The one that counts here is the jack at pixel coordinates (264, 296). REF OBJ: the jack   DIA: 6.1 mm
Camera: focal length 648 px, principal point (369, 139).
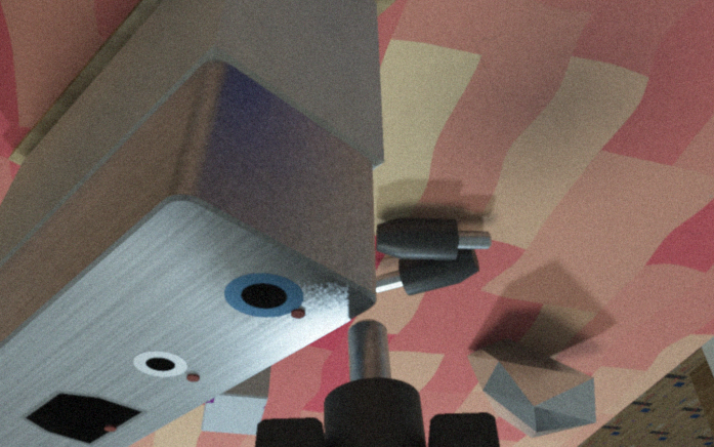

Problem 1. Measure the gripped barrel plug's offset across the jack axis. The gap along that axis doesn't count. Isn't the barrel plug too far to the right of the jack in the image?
Yes

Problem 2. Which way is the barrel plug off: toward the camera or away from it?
Away from the camera, 6.5 mm.

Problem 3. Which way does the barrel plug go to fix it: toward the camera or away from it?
Toward the camera, 6.5 mm.

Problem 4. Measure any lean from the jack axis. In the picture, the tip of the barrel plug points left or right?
left

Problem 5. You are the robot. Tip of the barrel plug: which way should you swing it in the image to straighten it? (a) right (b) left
a

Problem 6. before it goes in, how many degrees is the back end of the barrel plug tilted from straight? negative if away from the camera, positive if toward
+2°

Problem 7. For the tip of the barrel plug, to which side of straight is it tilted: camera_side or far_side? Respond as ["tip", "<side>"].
["tip", "far_side"]
